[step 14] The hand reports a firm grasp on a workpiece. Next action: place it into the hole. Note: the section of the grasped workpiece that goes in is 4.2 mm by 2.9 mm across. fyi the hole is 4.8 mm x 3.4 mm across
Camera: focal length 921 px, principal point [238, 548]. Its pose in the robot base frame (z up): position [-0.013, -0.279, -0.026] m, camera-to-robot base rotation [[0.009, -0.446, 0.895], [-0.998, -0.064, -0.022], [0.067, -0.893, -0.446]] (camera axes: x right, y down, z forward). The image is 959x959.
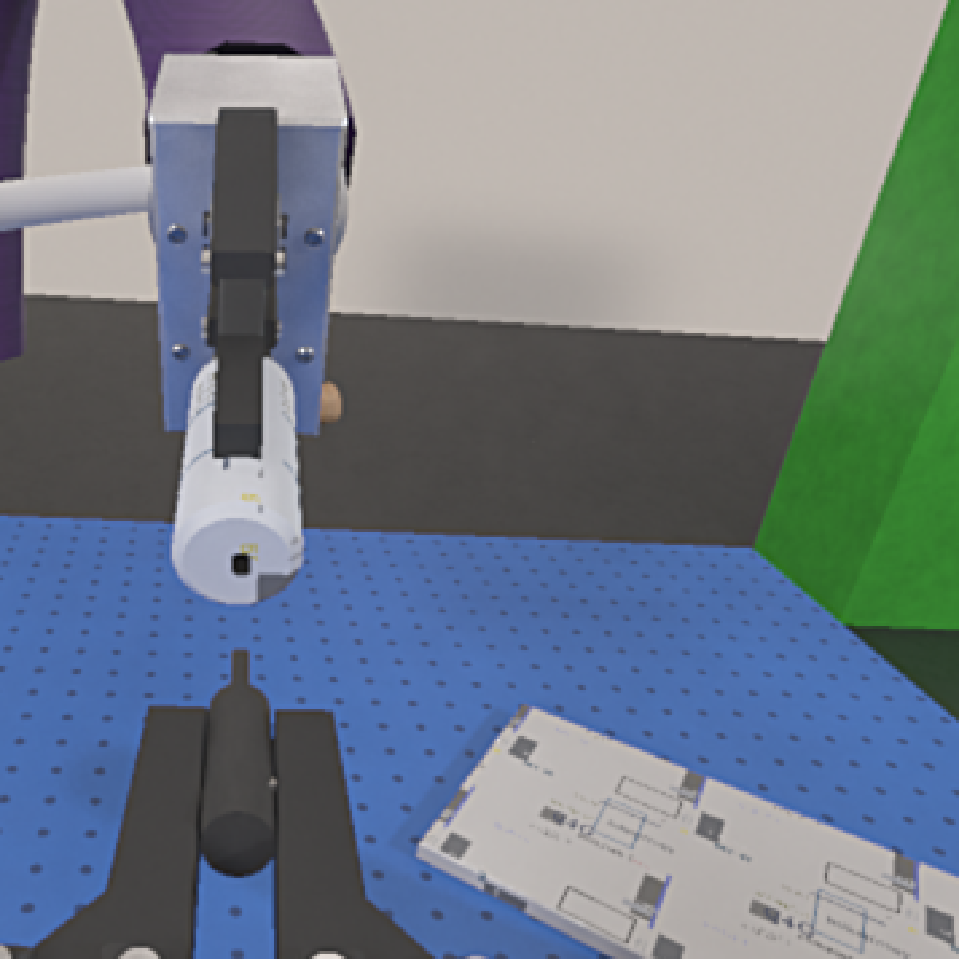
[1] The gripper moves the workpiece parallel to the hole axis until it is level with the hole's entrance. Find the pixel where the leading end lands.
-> [243, 550]
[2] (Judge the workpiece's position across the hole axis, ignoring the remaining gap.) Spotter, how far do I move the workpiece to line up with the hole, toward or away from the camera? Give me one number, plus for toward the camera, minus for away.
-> -3.3 mm
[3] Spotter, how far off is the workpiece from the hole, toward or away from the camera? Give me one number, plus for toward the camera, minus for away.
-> +3.3 mm
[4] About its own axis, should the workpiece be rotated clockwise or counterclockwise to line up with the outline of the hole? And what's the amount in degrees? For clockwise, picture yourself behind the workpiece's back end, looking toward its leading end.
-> Can't tell exactly from this view: probably between 8° clockwise and 27° counterclockwise. I'd look again from closer, or from another side.
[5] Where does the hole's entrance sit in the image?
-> [241, 564]
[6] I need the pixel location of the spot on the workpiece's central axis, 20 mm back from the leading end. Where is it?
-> [239, 745]
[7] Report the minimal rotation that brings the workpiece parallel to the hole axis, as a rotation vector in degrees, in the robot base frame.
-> [0, -8, 0]
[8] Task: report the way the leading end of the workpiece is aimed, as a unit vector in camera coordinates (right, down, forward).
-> [0.01, -0.49, 0.87]
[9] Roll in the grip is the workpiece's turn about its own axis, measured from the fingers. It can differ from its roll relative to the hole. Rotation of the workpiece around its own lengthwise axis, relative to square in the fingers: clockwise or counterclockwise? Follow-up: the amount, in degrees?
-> Unclear from this view: somewhere between 21° clockwise and 14° counterclockwise. I'd look again from closer, or from another side.
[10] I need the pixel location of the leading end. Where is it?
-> [240, 658]
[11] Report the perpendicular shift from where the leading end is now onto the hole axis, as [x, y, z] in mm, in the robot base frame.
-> [0.6, 0.2, -3.2]
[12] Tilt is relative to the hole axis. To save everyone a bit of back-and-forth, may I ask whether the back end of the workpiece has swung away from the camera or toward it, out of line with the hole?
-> Toward
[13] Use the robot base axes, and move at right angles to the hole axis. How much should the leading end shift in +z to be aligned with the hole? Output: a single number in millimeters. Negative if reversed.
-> -3.2
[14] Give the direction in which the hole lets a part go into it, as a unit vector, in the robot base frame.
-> [0.98, 0.00, 0.19]
